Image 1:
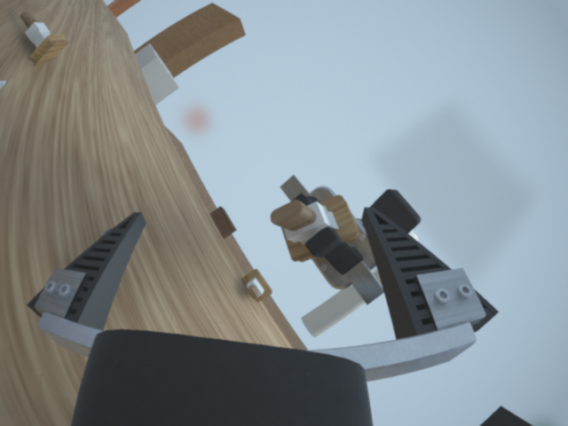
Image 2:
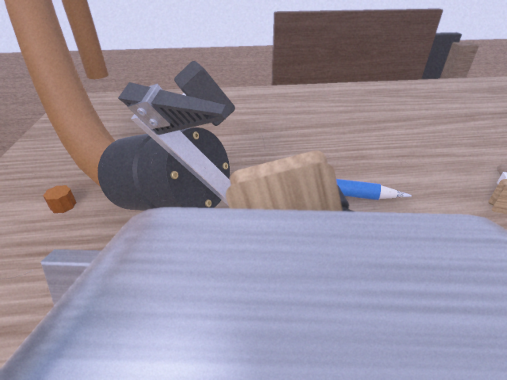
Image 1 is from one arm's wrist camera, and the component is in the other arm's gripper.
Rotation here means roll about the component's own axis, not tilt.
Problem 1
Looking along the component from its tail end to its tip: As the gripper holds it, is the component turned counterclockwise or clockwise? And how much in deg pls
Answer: 16 deg counterclockwise
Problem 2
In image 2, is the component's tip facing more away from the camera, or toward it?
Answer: away
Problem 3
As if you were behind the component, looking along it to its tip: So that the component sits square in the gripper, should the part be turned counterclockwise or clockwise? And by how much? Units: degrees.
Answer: 16 deg clockwise
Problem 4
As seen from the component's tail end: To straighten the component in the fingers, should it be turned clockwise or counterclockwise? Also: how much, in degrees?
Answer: 16 deg clockwise
